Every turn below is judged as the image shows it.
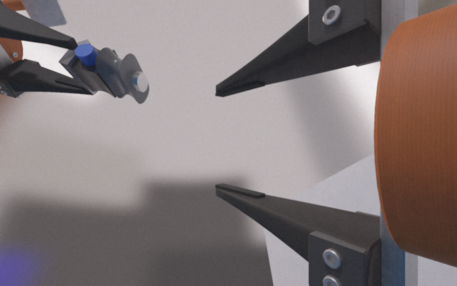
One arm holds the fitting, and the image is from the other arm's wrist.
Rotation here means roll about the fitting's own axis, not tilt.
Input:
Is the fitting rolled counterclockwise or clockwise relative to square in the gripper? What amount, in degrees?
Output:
17° counterclockwise
